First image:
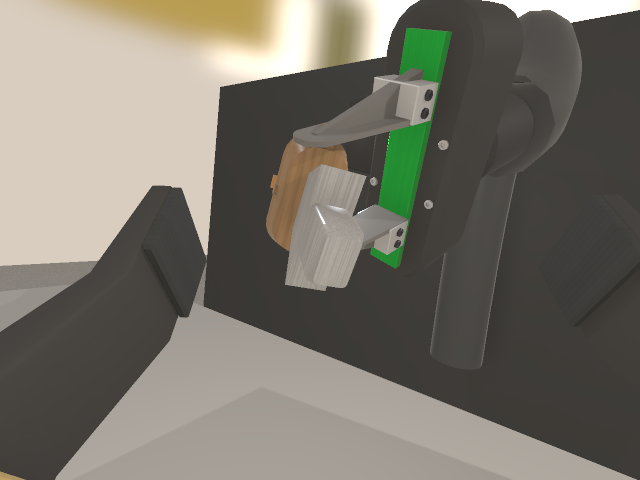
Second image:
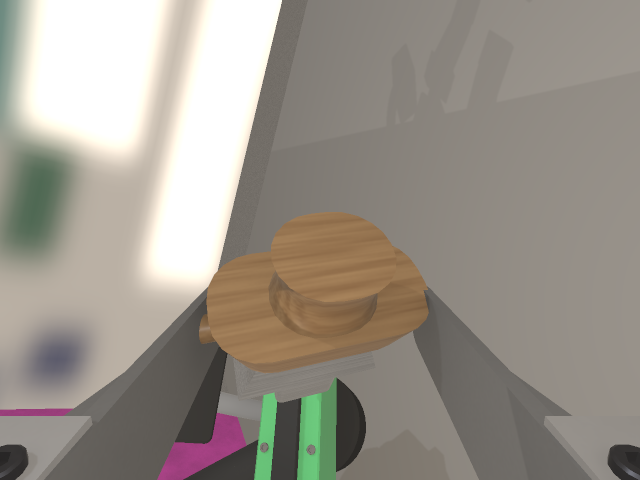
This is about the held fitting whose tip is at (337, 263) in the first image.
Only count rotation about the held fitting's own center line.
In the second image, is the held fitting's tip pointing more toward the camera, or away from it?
away
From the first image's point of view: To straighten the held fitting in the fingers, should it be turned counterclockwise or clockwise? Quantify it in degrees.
15.8 deg counterclockwise
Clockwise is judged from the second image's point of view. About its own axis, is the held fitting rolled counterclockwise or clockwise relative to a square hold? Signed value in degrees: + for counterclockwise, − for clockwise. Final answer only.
15.8
